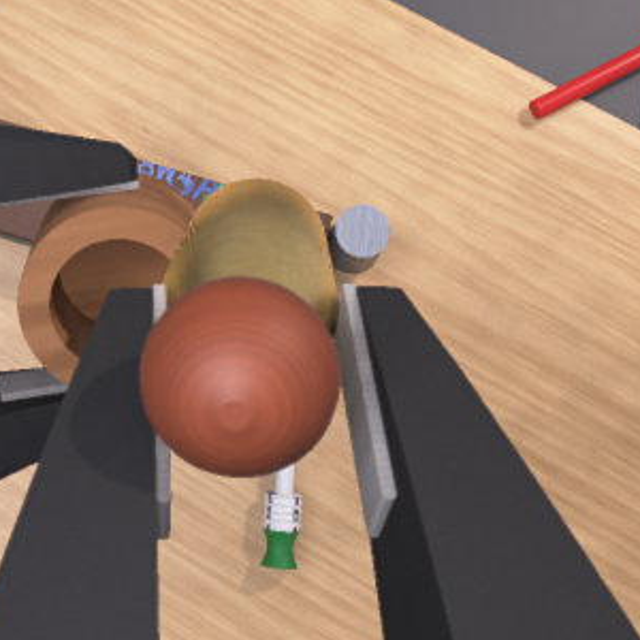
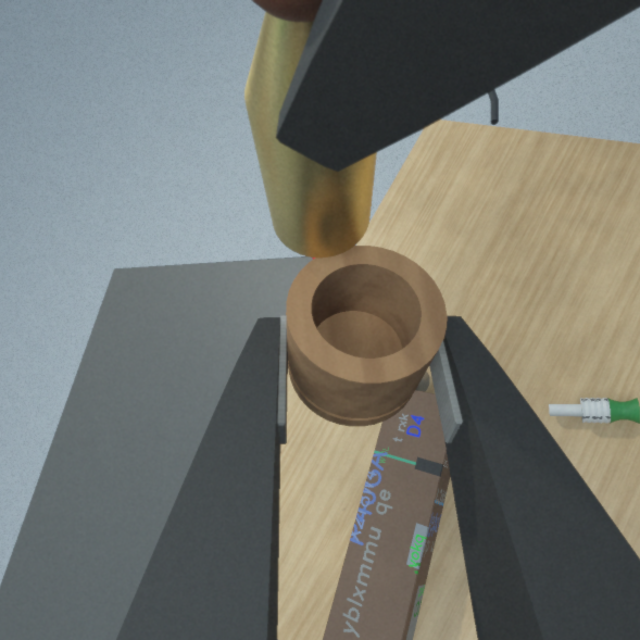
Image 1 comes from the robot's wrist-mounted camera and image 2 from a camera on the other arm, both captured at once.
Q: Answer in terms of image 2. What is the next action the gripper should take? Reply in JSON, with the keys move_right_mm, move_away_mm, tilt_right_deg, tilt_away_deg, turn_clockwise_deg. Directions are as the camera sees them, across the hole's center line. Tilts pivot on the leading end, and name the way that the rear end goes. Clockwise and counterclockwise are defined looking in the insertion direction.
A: {"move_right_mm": 12.1, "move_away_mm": -20.4, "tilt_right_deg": 3, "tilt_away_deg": 8, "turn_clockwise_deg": 0}
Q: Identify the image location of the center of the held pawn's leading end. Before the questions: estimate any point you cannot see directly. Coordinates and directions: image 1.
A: (255, 247)
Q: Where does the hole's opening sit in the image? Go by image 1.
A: (119, 305)
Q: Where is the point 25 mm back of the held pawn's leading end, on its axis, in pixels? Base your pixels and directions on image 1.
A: (250, 289)
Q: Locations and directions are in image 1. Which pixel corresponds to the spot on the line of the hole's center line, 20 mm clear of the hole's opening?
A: (116, 355)
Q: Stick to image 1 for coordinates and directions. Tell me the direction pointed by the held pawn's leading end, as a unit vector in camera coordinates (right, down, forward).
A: [0.12, -0.25, 0.96]
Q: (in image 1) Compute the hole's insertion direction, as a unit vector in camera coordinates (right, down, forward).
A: [-0.02, -0.32, 0.95]
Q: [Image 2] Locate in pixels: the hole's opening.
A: (366, 308)
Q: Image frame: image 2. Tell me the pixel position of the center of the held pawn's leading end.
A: (320, 216)
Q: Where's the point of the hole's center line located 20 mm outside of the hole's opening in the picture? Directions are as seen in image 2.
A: (381, 246)
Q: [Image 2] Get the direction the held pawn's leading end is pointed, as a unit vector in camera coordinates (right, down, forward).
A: [0.07, 0.37, 0.93]
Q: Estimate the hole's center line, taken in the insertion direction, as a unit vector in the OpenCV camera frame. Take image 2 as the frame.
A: [-0.01, 0.49, 0.87]
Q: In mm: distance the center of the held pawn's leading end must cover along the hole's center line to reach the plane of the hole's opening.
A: 3.0 mm
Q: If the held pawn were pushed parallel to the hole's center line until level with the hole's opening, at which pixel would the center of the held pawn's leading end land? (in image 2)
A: (320, 225)
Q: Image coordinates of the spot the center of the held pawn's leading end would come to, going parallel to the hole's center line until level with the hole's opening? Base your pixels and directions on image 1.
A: (253, 241)
